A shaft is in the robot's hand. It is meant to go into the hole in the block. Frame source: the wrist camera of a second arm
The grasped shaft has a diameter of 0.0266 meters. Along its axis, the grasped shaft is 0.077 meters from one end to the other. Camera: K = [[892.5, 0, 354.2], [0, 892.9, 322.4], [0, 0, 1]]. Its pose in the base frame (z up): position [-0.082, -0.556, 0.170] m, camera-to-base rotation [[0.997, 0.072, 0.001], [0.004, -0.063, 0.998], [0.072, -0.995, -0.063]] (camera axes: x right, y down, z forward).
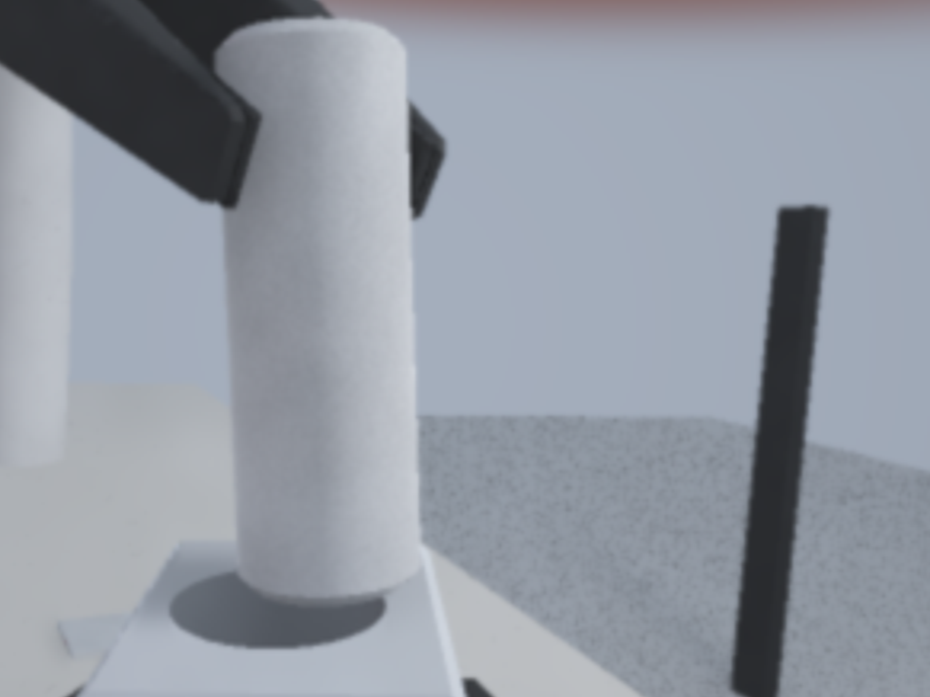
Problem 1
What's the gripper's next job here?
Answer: Tilt the shaft's rear end 3 degrees right, pivoting on its tip. Move the shaft 7.2 mm left and 5.8 mm towards the camera. Then push it straight in.

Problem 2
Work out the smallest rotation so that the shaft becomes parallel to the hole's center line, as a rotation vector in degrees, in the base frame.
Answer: [0, 3, 0]

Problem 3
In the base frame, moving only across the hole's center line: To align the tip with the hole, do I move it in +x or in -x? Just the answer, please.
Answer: -x

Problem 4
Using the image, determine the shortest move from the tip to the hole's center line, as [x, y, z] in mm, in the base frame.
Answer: [-6.9, -6.2, -0.4]

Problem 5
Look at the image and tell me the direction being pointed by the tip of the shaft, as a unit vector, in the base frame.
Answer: [0.11, 0.00, -0.99]
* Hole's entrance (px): [278, 603]
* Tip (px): [329, 576]
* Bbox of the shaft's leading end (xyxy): [252, 551, 406, 606]
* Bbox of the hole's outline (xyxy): [169, 567, 385, 649]
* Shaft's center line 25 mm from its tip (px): [323, 407]
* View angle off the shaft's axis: 70 degrees
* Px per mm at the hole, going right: 7.2
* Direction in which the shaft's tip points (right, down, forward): [0.03, 1.00, 0.07]
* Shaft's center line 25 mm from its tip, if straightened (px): [332, 407]
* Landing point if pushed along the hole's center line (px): [329, 587]
